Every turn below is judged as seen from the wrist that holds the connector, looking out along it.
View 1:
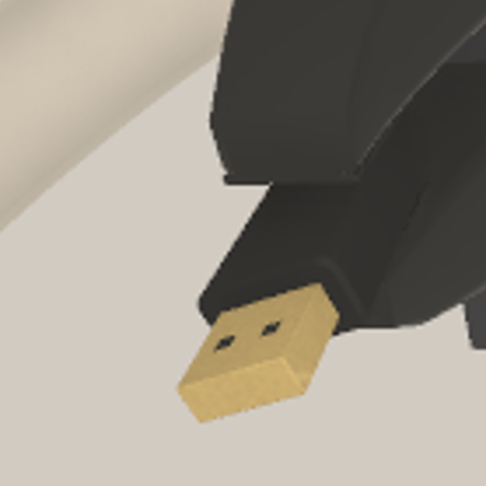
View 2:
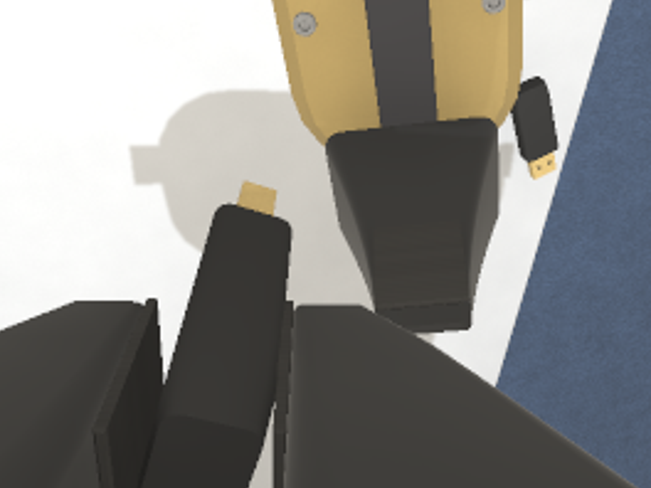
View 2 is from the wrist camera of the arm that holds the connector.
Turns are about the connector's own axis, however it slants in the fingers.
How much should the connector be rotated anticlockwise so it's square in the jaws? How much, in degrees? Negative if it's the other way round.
16

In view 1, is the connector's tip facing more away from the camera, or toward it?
toward

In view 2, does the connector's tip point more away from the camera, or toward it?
away
